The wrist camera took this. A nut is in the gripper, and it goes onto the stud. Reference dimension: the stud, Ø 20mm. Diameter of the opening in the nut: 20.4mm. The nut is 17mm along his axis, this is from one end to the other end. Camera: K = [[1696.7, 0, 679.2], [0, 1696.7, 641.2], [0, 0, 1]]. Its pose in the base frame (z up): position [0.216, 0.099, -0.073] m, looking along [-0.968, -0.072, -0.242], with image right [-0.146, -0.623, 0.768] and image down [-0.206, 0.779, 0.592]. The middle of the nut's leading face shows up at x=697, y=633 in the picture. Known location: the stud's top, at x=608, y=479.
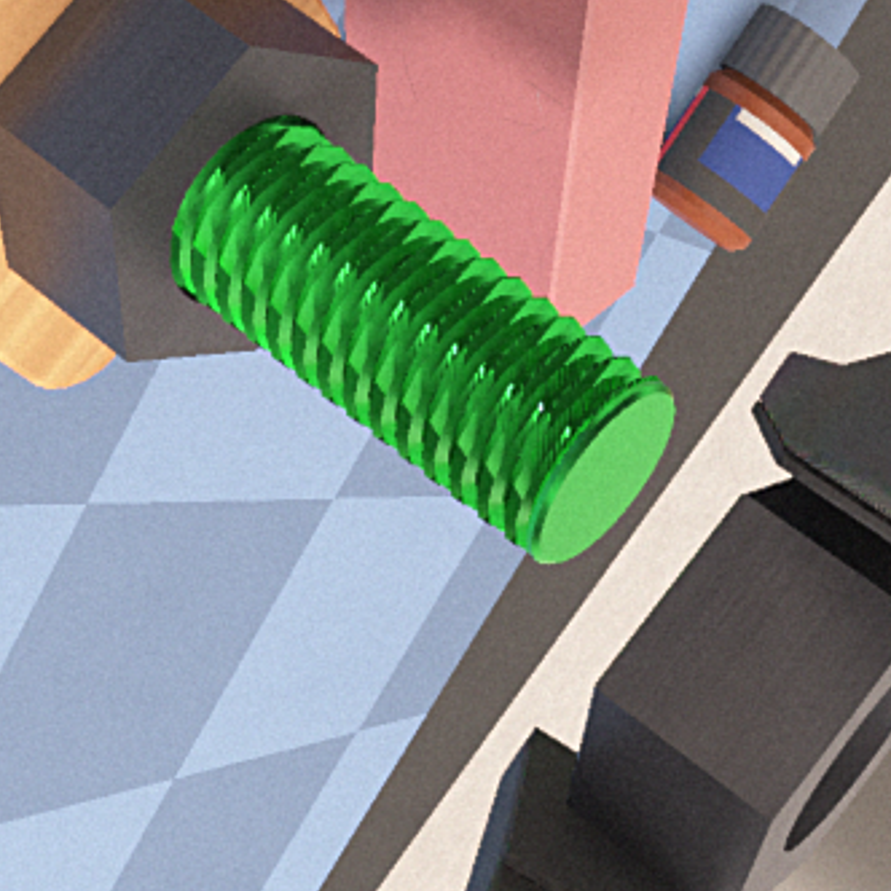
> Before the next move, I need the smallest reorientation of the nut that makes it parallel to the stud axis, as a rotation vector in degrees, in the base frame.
[-1, 0, 0]

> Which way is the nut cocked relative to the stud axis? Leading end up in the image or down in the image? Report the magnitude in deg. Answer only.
1 degree down

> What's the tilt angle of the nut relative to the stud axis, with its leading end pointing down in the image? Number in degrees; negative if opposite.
1

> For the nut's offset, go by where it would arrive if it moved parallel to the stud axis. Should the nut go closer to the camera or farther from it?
Farther

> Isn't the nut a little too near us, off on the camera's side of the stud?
Yes

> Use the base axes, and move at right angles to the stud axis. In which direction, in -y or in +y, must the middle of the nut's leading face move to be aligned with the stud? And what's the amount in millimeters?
6 mm -y

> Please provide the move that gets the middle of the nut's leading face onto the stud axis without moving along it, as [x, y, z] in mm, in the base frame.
[-2.2, -6.3, 0.0]

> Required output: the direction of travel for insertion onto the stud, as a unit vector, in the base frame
[0.00, 0.00, -1.00]

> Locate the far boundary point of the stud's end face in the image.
x=633, y=500

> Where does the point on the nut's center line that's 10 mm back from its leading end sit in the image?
x=791, y=702

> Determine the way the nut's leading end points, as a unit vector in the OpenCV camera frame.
[-0.78, -0.58, 0.25]

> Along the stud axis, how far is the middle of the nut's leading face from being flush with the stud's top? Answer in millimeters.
16 mm

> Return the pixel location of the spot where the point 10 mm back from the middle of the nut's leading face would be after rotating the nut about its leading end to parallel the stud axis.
x=790, y=704

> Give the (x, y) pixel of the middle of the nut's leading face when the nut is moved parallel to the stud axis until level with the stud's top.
x=558, y=527
